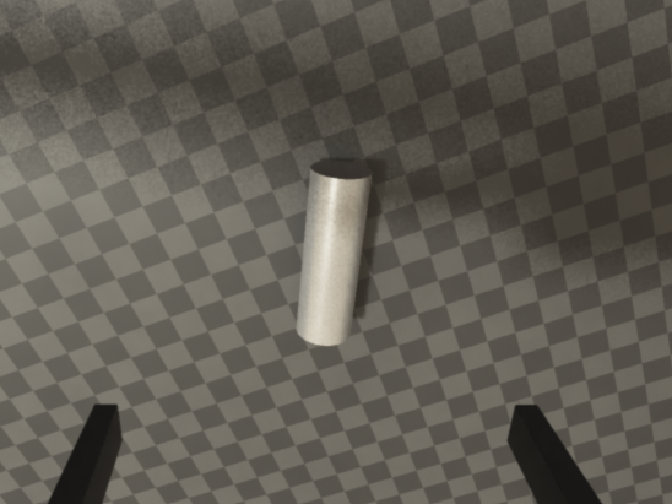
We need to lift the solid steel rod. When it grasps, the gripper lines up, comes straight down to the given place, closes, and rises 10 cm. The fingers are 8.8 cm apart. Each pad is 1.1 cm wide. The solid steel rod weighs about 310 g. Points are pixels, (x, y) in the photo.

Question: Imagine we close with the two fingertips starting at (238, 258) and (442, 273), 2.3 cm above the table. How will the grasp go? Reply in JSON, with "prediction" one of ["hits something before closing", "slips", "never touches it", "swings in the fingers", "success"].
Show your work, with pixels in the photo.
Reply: Way in: clear.
The fingers overlap it by 0.3 cm from their tips.
They meet a corner or a slope.
That's too steep for friction to hold.
Answer: {"prediction": "slips"}
